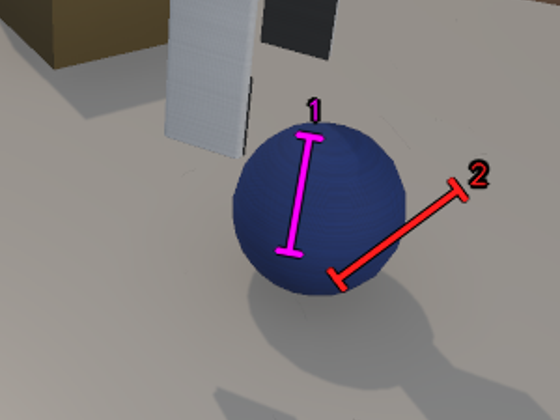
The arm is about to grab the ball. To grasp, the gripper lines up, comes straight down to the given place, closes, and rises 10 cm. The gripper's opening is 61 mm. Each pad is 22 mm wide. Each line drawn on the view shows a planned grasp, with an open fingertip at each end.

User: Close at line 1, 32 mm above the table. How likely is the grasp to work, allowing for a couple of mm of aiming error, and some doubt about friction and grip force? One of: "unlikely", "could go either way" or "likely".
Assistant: likely
